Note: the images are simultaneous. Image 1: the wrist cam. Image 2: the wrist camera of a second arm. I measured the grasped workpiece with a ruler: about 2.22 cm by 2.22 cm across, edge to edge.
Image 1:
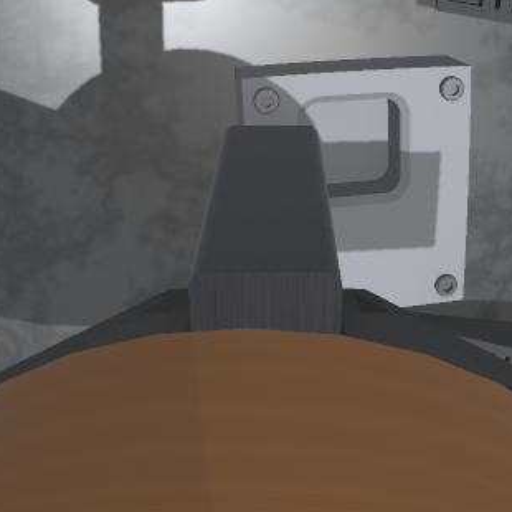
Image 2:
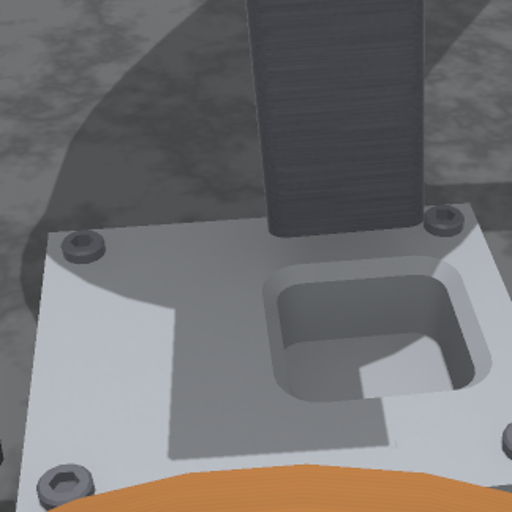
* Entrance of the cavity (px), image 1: (354, 151)
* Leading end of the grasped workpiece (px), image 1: (271, 170)
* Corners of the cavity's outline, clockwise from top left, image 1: (303, 105), (402, 99), (402, 194), (307, 202)
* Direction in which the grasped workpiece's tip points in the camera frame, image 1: [0.00, -0.44, 0.90]
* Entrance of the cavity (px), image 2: (372, 322)
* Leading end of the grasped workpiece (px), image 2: (340, 199)
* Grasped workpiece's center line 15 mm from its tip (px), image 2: (335, 99)
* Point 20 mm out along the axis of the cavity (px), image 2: (378, 198)
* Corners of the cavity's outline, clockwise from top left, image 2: (273, 274), (442, 261), (483, 376), (292, 394)
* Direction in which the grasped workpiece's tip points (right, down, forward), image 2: [0.04, 0.81, 0.58]
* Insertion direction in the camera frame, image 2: [-0.02, 0.72, 0.69]
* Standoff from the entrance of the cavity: 6 mm
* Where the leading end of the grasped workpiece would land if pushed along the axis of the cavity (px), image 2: (340, 231)
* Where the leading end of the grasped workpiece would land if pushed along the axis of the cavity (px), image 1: (268, 163)

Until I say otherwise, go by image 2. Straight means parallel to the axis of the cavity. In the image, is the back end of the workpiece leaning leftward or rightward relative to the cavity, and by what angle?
Leftward, 4°

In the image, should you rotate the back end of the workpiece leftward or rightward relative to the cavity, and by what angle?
Rightward, 4°

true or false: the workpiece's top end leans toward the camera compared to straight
false

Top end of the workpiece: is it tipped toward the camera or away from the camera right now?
away

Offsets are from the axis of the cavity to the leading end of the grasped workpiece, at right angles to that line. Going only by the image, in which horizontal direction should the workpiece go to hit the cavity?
Rightward

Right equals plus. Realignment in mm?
5 mm

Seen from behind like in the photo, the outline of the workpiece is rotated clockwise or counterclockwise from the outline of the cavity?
clockwise

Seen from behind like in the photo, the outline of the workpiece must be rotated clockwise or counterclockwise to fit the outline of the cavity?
counterclockwise

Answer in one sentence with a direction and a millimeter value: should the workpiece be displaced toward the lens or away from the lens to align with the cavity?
It should be displaced 21 mm toward the lens.

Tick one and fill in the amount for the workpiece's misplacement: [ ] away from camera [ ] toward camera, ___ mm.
Away from camera, 21 mm

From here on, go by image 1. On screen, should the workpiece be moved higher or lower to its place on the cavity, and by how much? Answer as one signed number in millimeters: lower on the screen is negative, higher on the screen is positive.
+2 mm

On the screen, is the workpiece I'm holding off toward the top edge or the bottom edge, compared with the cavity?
bottom

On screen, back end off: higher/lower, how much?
Lower, 3°

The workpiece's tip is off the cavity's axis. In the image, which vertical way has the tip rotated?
Up
